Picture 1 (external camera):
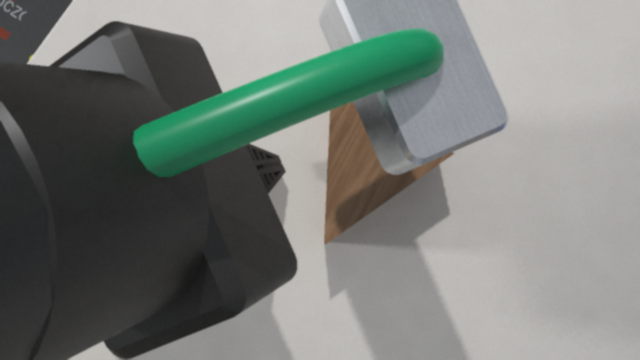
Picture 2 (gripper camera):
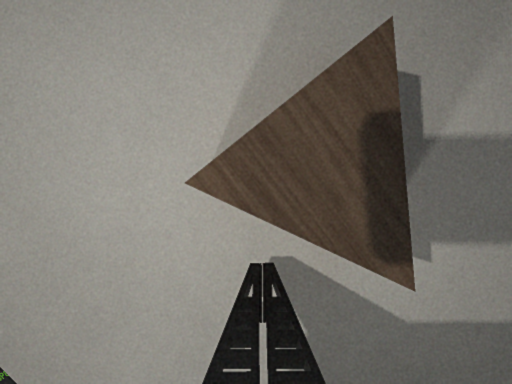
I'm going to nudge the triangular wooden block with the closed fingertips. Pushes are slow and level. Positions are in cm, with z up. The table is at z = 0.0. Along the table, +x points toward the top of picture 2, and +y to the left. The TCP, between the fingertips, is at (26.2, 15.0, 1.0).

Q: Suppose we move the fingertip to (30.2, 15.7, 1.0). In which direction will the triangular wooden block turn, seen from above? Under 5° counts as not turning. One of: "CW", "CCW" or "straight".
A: CW
